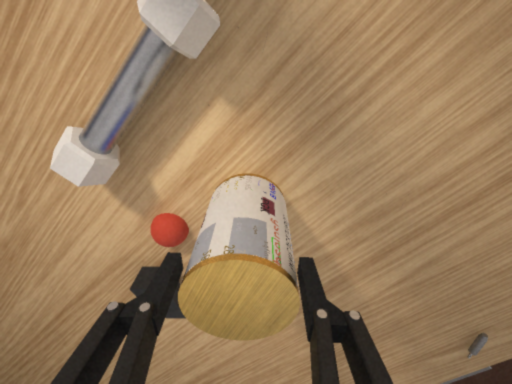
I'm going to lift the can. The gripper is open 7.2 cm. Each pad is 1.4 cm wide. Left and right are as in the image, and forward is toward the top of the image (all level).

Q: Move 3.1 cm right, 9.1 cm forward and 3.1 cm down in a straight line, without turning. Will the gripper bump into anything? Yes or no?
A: No
